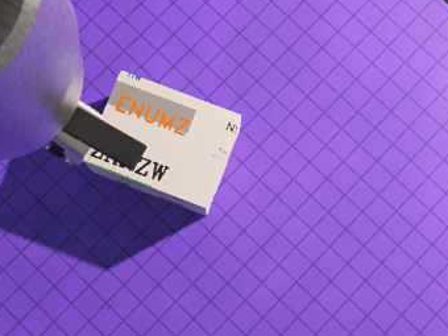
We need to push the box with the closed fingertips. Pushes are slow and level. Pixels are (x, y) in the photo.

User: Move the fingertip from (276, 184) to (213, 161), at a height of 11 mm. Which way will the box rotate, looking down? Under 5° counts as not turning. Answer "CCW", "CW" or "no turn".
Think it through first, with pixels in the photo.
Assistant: In the photo, it goes mostly left.
The center of mass is at (165, 145).
The push's line passes through the center of mass.
Pushing left, through the center of mass, slides it with almost no turn.
Answer: no turn
